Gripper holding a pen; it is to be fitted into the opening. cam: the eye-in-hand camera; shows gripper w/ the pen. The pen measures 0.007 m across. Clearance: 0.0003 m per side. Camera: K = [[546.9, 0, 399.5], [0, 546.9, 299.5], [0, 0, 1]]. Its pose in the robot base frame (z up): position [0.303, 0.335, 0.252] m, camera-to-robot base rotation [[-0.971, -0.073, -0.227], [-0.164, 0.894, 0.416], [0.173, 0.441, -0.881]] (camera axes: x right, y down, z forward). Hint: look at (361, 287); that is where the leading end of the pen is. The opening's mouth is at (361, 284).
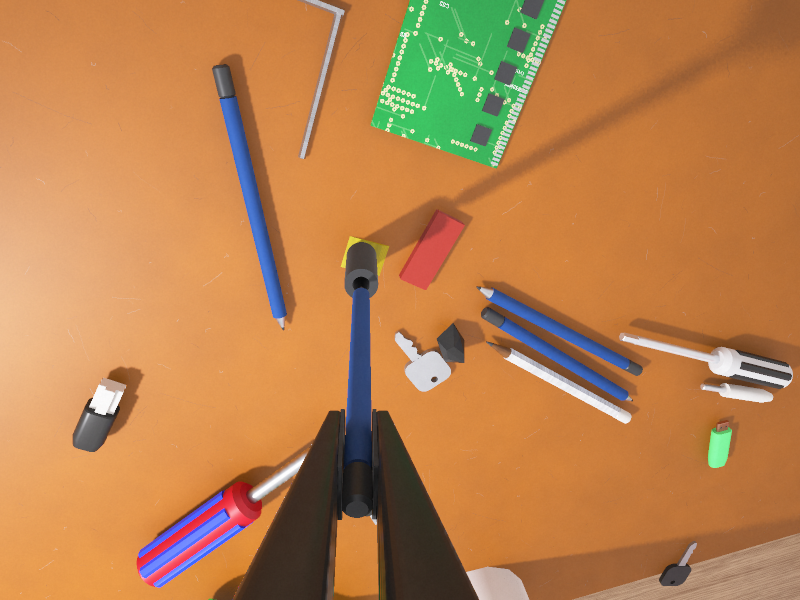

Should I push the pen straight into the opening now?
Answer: Yes. It's lined up and straight, so push it straight in.

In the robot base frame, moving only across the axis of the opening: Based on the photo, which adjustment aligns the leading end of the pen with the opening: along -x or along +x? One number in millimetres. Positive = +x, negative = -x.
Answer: 0

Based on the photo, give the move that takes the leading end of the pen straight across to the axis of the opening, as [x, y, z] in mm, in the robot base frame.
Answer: [0.0, 0.1, 0.0]

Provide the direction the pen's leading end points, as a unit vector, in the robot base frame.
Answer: [-0.12, 0.01, -0.99]

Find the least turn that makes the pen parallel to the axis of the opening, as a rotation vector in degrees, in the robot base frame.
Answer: [0, 0, 0]
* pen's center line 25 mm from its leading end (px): (360, 312)
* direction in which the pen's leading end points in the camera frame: [-0.06, -0.42, 0.91]
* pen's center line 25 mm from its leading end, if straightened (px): (361, 312)
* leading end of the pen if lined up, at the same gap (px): (361, 287)
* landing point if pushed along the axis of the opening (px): (361, 284)
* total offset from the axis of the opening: 0 mm
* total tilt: 0 deg
